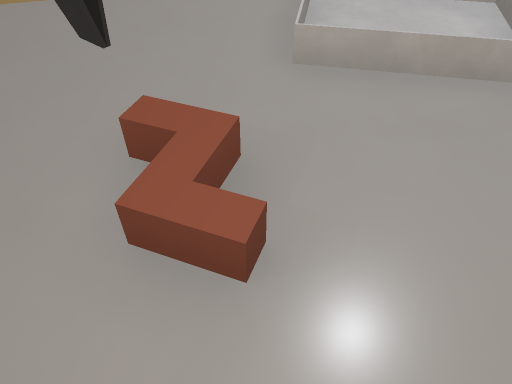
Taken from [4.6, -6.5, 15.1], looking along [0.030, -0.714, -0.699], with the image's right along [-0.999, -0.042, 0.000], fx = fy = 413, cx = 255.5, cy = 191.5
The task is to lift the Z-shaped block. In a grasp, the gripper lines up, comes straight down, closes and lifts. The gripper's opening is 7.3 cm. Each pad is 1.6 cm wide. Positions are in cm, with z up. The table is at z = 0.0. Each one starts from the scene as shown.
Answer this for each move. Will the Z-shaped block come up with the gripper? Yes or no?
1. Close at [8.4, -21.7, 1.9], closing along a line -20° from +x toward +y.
Yes
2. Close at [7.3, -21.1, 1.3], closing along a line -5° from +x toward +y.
Yes
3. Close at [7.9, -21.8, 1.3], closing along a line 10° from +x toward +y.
Yes
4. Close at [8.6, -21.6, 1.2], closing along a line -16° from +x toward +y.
Yes
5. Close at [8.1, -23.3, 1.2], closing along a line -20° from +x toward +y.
No
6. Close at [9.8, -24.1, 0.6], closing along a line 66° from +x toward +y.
Yes
